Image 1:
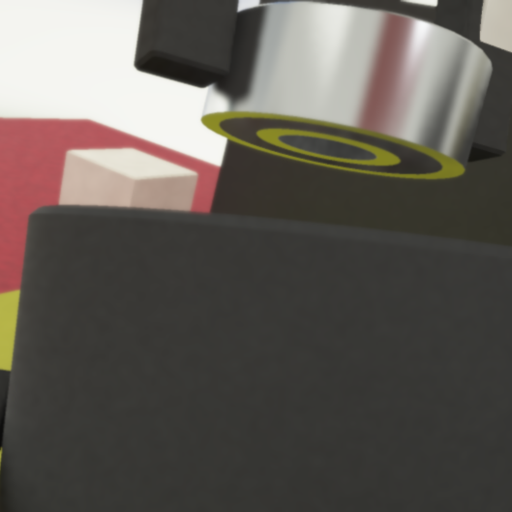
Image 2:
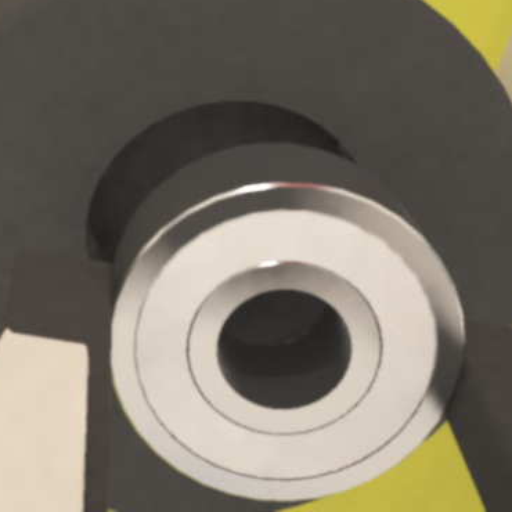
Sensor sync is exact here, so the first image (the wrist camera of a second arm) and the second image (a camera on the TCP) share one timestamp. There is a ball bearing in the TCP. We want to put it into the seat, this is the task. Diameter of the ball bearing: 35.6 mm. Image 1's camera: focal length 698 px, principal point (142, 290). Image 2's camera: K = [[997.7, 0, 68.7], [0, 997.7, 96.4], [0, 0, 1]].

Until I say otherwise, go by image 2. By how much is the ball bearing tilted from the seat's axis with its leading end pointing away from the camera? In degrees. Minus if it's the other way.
6
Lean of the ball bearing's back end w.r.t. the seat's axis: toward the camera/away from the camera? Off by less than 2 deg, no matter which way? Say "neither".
toward
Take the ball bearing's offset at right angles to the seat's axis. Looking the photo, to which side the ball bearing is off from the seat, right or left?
Right
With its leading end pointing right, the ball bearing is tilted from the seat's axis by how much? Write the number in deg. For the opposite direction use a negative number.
2
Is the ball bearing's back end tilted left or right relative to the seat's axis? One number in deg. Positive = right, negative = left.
-2
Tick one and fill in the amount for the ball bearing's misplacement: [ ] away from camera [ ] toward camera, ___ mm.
Away from camera, 1.2 mm
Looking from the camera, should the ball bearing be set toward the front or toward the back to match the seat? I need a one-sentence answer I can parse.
It should be set toward the front.
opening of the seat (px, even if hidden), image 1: (328, 244)
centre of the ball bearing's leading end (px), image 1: (326, 147)
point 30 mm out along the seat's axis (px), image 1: (358, 27)
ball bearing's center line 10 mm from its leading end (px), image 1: (344, 75)
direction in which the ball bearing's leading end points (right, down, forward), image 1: [-0.23, 0.97, 0.09]
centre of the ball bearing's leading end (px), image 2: (267, 292)
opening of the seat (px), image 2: (228, 235)
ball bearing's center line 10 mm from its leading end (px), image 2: (279, 335)
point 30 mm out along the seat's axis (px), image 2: (275, 381)
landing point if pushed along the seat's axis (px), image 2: (247, 237)
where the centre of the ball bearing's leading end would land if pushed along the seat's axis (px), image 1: (313, 242)
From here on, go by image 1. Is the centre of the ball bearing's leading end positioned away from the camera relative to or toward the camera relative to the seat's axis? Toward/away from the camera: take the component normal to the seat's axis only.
toward
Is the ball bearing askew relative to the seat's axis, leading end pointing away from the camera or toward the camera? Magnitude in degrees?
away, 1 deg
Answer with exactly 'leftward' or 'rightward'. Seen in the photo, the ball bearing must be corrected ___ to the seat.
rightward
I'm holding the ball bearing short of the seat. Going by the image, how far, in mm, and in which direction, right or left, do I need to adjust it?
2.0 mm, right
